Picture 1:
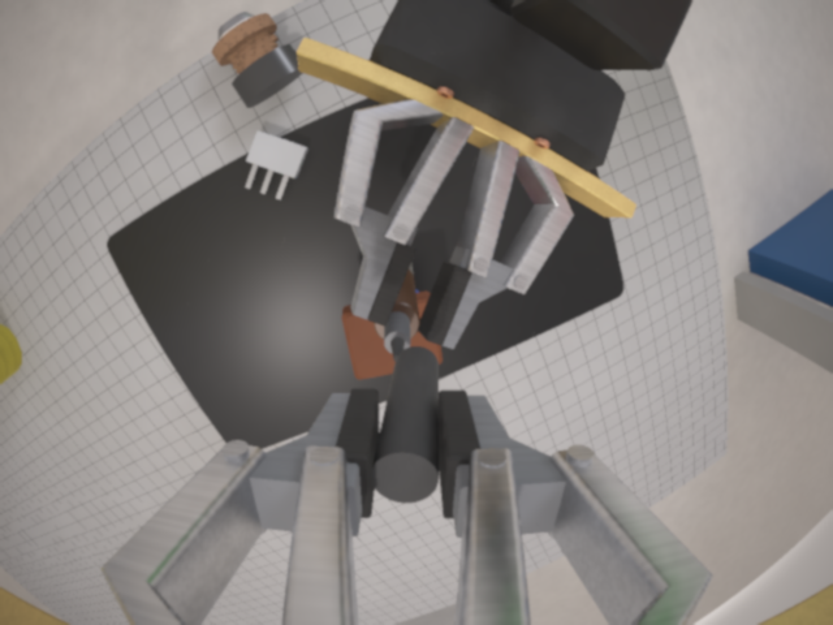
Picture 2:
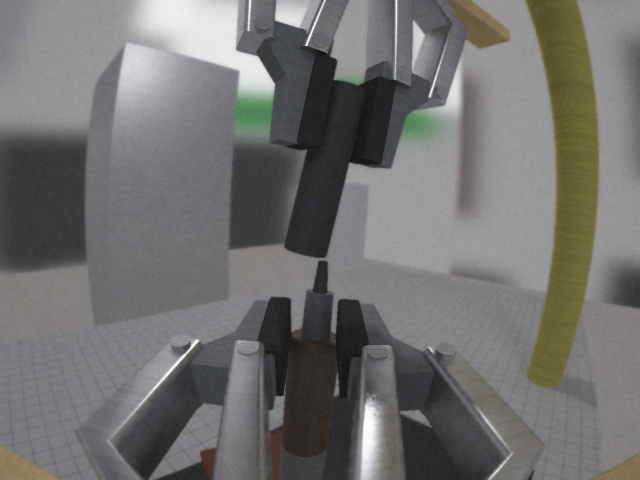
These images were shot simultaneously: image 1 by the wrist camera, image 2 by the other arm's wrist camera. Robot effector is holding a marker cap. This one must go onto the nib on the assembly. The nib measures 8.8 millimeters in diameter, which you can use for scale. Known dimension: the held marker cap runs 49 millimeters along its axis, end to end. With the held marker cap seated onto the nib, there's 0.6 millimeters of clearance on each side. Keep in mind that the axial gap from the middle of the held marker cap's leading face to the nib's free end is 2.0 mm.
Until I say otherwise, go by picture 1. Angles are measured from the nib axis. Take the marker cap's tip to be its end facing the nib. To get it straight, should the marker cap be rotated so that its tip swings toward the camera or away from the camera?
Toward the camera
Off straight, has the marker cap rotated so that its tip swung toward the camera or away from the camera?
Away from the camera
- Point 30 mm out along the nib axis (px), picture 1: (400, 426)
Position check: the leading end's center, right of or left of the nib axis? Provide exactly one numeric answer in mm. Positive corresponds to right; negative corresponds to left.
+5.1
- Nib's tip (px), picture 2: (323, 260)
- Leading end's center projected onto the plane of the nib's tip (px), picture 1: (416, 362)
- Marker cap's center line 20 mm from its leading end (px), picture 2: (321, 182)
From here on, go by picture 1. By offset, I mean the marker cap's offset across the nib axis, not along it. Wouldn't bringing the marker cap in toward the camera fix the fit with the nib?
Yes
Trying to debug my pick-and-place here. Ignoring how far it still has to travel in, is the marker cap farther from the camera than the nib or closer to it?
Farther
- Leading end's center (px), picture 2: (305, 252)
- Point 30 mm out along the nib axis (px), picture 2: (333, 156)
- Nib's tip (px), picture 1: (398, 358)
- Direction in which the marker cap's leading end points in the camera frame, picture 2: [-0.24, 0.97, 0.09]
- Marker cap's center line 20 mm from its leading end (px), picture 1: (412, 401)
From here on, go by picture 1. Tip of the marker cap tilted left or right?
Right
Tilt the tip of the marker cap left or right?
Left
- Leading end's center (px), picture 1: (416, 365)
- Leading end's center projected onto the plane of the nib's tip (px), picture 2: (304, 259)
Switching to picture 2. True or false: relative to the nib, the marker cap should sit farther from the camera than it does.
True
